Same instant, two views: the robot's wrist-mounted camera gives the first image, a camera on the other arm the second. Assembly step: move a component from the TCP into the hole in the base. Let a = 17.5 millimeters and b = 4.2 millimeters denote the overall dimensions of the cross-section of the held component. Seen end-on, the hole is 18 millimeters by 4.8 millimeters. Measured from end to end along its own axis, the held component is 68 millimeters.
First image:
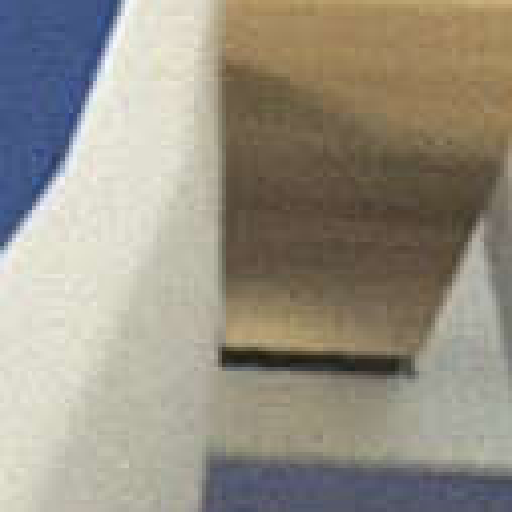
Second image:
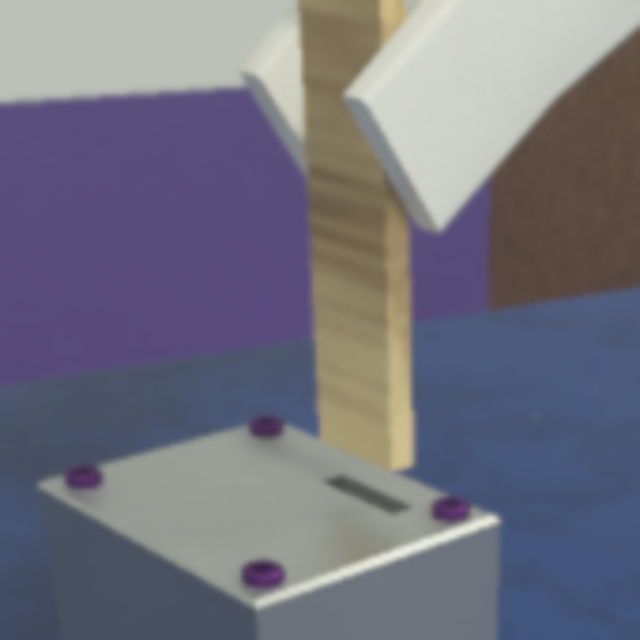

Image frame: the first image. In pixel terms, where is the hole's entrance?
[316, 346]
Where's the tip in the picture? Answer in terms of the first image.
[320, 327]
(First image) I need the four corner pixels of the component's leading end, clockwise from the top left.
[222, 298], [420, 308], [421, 356], [220, 345]
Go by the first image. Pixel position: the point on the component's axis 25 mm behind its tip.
[339, 235]
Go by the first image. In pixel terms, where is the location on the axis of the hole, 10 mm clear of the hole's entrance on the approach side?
[322, 316]
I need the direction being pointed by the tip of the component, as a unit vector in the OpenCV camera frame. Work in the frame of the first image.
[0.03, 0.49, 0.87]
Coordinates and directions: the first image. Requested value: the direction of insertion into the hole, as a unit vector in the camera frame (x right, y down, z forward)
[0.04, 0.50, 0.87]
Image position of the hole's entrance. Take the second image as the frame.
[366, 494]
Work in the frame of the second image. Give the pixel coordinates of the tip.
[365, 453]
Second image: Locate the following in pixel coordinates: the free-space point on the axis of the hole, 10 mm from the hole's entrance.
[364, 433]
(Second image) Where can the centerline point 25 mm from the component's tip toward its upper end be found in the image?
[360, 289]
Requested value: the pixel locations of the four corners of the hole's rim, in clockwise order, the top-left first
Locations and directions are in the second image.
[320, 481], [342, 474], [415, 507], [392, 515]
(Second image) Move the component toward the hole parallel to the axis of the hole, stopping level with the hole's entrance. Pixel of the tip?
[366, 494]
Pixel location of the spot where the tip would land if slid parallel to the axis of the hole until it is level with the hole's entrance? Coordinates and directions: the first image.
[316, 346]
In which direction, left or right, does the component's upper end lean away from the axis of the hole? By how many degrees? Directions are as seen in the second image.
0°
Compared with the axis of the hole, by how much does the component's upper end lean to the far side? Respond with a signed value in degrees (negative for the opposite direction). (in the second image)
0
